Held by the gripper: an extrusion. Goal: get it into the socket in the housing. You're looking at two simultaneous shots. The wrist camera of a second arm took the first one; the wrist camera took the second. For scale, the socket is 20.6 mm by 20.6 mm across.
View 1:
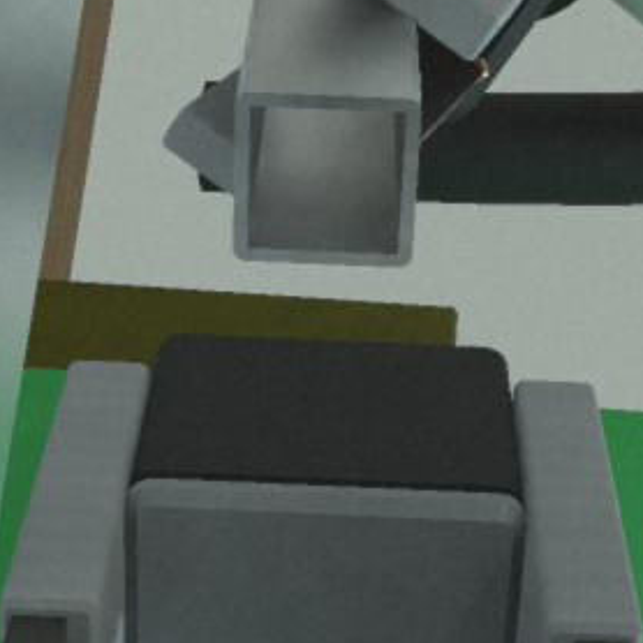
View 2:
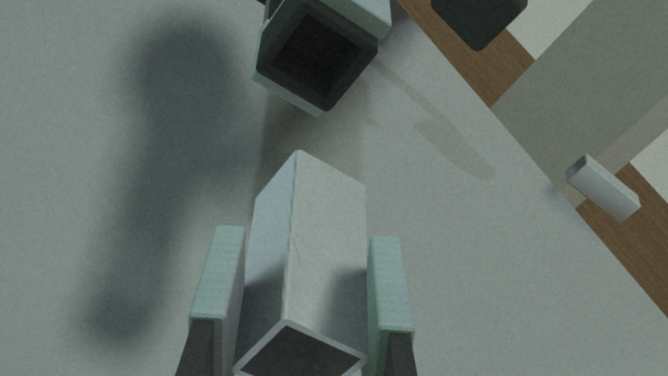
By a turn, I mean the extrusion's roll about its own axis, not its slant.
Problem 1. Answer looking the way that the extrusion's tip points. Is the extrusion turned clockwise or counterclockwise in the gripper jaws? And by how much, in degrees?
31° clockwise
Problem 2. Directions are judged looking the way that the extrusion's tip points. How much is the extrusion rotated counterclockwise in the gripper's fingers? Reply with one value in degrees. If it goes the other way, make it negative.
-31
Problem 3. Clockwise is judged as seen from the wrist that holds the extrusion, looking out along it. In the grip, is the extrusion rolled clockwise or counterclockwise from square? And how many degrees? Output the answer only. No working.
31° clockwise
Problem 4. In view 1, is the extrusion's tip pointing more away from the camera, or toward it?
Toward
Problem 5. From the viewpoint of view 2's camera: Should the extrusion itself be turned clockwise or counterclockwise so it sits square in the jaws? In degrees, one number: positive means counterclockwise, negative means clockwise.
+31
